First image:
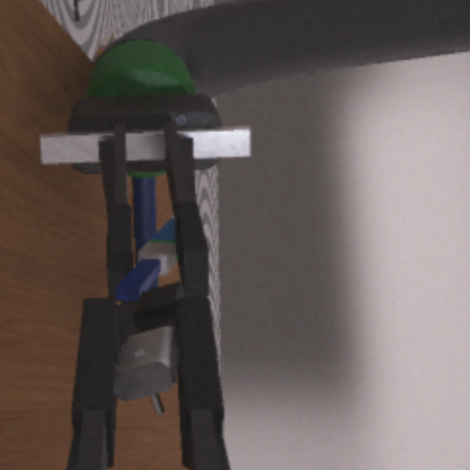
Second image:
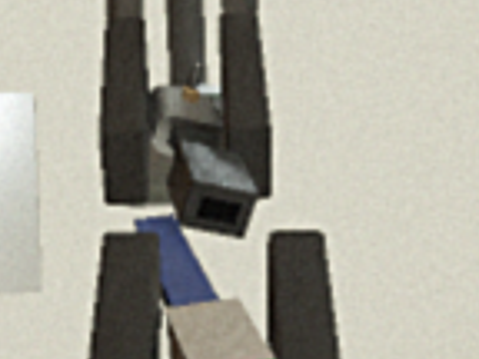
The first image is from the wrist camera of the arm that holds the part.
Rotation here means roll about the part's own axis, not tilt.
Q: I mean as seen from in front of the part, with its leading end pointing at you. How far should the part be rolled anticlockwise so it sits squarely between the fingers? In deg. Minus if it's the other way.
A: 18
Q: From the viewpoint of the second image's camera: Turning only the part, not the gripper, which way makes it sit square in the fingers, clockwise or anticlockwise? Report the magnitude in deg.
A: 18° anticlockwise
